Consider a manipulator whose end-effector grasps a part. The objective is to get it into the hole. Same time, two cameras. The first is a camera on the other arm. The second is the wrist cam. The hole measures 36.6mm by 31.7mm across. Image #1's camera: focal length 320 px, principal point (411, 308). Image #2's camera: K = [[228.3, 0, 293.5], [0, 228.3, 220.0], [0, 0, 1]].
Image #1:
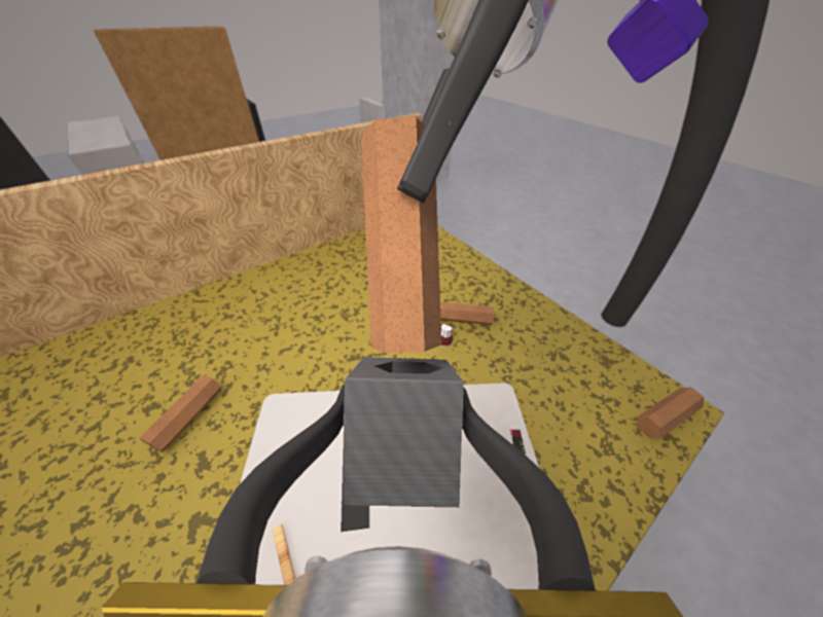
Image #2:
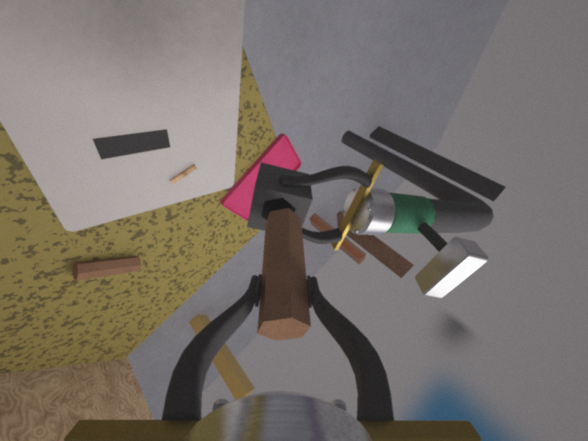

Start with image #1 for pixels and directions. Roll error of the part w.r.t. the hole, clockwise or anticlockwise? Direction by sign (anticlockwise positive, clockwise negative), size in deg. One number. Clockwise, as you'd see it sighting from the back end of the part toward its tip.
-2

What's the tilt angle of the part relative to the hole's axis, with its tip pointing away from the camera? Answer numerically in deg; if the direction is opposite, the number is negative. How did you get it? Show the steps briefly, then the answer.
If it were straight, the part would be seen about 83° from end-on
It's seen about 80° from end-on
Its back end leans 83 - 80 = 3° nearer to the camera, so its tip points further from the camera
So: 3

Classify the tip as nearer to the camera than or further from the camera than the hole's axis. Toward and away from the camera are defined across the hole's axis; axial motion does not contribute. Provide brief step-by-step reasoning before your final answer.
Image #1: tip at (406, 346), hole at (408, 366)
Image #2: tip at (283, 221), hole at (278, 212)
Let g be the gap along the axis, d the offset away from image #1's camera, and s the offset to the right in image #1
s ≈ -1.5 mm
In image #1 it looks 10.2 mm out along the axis: 0.98 g + 0.19 d = 10.2
In image #2 it looks 5.4 mm across the axis (right is positive): -0.99 d + 0.17 s = 5.4
Solving: g = 11.5 mm, d = -5.7 mm
So: nearer

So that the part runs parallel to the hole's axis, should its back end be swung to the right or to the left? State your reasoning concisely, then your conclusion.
Tip at (406, 346)
50 mm back along its center line: (402, 245)
If it were straight, that would be at (409, 246)
The difference has a component of 7.1 px to the left
At about 2.02 px/mm, that's 7.1 / 2.02 = 3.5 mm
Its back end leans asin(3.5 / 50) = 4° that way, so its tip points to the right
So: right

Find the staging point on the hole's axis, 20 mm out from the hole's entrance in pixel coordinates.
(410, 328)

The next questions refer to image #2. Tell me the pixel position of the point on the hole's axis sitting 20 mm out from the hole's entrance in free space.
(277, 224)

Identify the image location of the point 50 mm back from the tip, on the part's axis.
(283, 263)

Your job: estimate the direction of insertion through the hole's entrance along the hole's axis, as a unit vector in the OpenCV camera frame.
[-0.01, -0.61, 0.79]

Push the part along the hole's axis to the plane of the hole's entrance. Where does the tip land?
(283, 214)

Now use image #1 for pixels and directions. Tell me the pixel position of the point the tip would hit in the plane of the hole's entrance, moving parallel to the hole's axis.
(405, 369)

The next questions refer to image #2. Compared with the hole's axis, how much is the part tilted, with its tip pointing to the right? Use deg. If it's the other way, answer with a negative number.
-2

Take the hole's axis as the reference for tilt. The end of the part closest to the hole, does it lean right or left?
It leans left.
